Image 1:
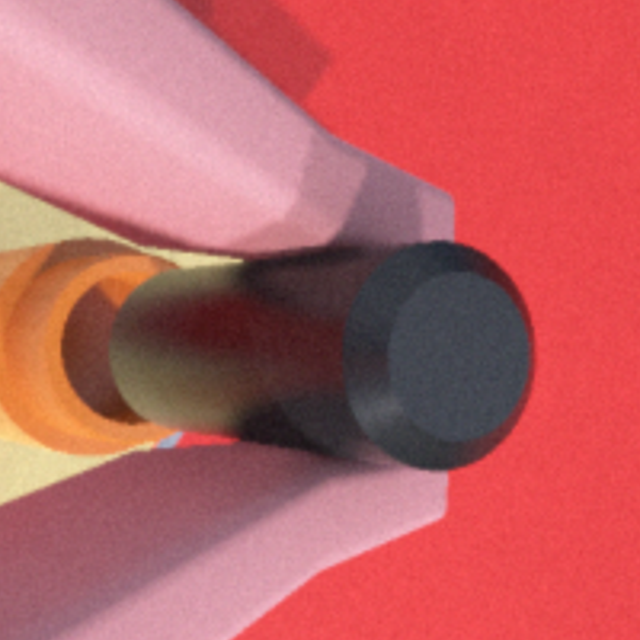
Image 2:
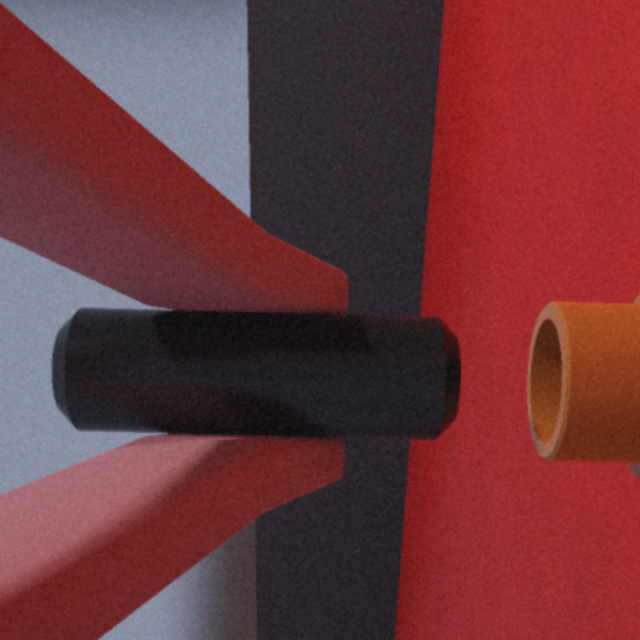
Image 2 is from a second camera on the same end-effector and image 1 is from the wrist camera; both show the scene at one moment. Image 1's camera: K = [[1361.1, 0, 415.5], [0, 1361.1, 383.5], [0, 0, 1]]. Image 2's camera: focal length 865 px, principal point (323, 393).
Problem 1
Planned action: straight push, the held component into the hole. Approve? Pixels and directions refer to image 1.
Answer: Yes. It's lined up and straight, so slide it straight in.
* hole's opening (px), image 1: (136, 348)
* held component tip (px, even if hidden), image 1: (179, 349)
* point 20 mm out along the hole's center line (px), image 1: (223, 350)
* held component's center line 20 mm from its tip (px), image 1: (279, 352)
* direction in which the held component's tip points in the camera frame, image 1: [-0.53, -0.03, 0.85]
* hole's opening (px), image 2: (544, 381)
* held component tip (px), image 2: (453, 379)
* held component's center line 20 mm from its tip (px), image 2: (280, 374)
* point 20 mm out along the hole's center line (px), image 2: (372, 376)
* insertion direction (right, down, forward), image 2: [1.00, 0.03, 0.00]
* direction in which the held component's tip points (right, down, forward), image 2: [1.00, 0.03, 0.01]
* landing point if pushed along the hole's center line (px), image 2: (544, 381)
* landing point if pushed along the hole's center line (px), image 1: (136, 348)
